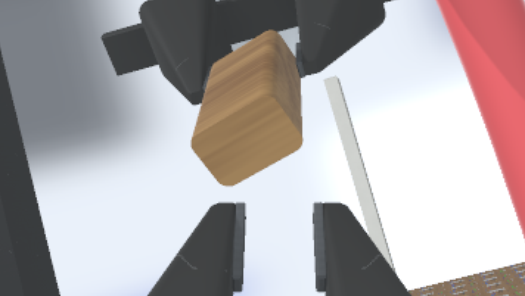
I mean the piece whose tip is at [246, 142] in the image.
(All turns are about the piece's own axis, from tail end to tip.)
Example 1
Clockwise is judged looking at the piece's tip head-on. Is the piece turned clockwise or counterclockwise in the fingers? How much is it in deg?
17° counterclockwise

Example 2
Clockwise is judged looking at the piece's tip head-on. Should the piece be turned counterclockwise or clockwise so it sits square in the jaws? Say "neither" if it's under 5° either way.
clockwise
